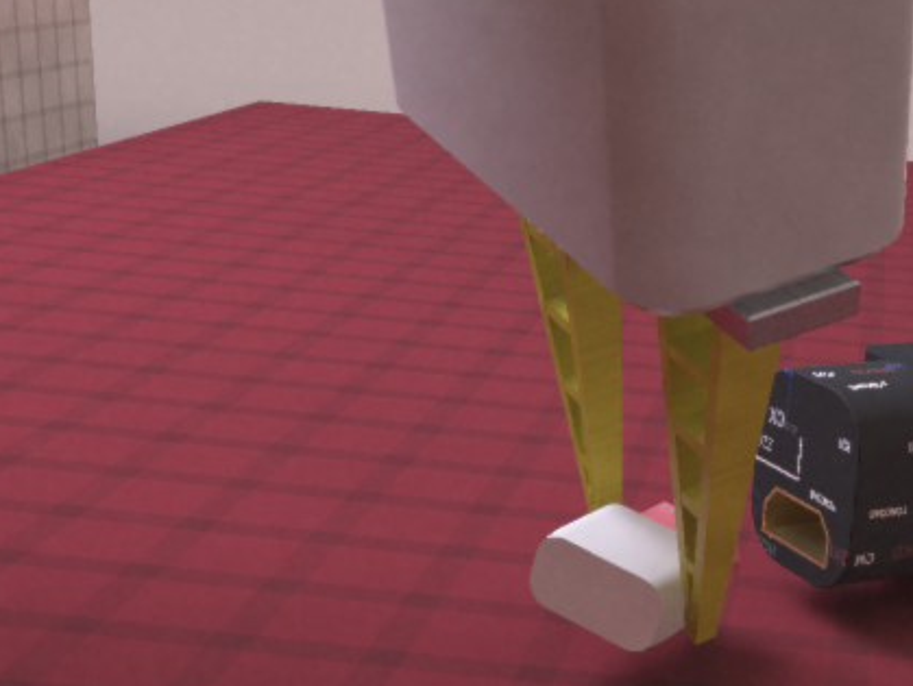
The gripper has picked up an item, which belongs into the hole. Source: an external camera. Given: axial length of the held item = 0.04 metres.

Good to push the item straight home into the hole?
Not yet. Tilt the item's rear end 11° up in the image and 31° farther from the camera, pivoting on its leading end. Roll it 13° counterclockwise, as seen from its rear end. Then guide it straight in.
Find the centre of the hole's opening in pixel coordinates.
(795, 524)
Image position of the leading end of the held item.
(692, 538)
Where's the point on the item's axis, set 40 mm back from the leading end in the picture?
(595, 593)
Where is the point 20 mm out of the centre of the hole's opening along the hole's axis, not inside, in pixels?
(716, 535)
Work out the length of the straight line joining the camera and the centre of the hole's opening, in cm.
36.9 cm
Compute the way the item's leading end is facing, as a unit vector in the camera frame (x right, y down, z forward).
[0.43, -0.29, 0.86]
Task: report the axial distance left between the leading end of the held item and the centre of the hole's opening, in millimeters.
26 mm
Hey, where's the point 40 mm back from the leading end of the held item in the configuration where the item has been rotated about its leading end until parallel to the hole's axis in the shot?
(515, 562)
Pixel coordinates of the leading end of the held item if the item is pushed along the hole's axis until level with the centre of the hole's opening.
(795, 524)
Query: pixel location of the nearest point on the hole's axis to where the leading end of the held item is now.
(692, 538)
